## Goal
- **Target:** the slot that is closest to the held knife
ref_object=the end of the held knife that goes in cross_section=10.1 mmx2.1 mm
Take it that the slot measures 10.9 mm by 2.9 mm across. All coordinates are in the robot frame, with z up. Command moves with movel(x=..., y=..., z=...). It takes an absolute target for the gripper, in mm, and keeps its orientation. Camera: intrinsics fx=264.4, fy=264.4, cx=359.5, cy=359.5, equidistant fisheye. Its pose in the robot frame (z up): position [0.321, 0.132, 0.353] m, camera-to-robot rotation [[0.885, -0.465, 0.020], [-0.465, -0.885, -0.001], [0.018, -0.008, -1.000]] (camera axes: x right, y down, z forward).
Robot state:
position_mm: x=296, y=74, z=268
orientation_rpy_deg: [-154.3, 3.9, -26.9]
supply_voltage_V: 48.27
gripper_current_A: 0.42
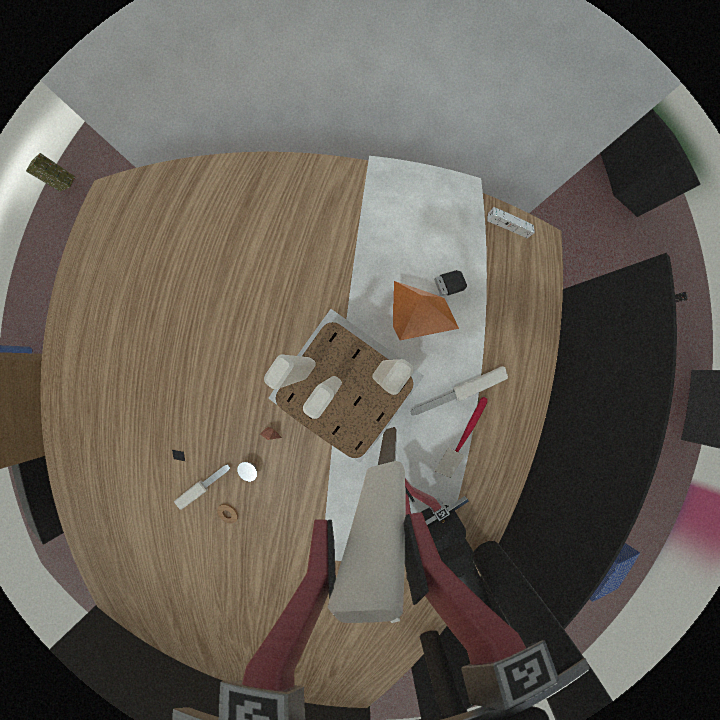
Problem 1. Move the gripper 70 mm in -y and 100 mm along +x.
movel(x=396, y=4, z=268)

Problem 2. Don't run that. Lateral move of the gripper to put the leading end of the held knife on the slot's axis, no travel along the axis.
movel(x=292, y=73, z=268)
